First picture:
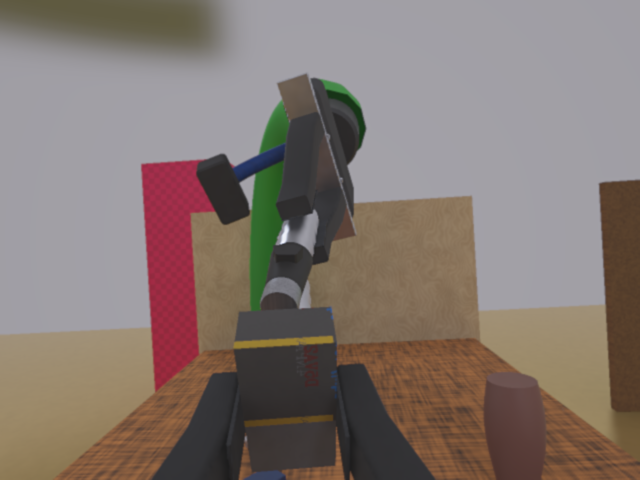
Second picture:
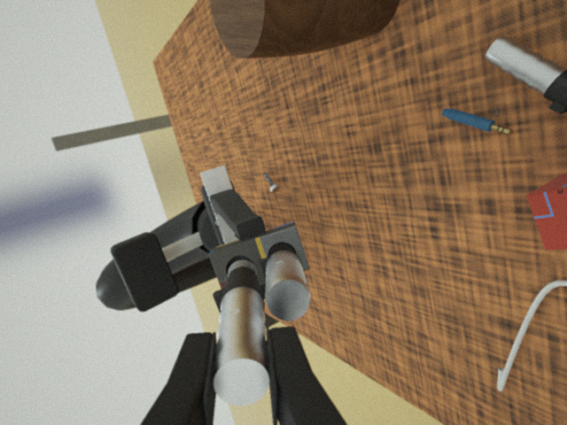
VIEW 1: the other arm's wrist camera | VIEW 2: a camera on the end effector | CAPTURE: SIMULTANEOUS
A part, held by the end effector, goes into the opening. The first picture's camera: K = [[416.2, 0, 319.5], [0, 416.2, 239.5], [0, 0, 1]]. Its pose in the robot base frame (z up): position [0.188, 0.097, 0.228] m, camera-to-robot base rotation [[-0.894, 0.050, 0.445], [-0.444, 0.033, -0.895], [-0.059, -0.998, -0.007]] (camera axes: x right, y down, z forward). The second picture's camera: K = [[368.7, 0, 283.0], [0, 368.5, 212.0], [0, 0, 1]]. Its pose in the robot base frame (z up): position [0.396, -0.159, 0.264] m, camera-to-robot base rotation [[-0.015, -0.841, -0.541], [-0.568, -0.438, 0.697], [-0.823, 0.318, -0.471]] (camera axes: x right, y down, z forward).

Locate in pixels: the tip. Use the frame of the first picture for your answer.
[279, 307]

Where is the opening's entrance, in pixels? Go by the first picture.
[290, 344]

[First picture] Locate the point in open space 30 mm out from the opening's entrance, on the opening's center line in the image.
[289, 288]

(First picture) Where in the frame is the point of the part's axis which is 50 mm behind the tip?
[295, 243]

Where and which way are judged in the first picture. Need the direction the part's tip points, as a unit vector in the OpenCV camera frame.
[-0.07, 0.46, -0.89]

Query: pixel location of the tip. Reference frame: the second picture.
[242, 272]

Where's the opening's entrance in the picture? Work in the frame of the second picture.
[240, 269]

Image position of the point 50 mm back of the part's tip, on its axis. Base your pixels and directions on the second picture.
[242, 328]

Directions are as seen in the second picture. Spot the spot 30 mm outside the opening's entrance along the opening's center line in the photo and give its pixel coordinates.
[235, 286]

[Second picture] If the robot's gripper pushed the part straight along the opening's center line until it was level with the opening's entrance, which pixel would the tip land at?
[245, 260]

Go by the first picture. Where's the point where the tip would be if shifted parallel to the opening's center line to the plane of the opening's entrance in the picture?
[278, 356]

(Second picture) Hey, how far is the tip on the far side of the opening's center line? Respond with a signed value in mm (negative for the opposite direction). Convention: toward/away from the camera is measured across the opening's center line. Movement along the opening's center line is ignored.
-5.9

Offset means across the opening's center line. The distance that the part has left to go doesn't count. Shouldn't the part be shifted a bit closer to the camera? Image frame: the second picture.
No

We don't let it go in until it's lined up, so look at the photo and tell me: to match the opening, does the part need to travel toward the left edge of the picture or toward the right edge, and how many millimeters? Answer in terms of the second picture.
Toward the left edge, 1.5 mm

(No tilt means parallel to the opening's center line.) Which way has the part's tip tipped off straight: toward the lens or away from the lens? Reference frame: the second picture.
Toward the lens, by 6°.

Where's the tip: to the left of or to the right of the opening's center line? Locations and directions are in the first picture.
left

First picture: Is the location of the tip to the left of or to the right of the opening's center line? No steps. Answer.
left
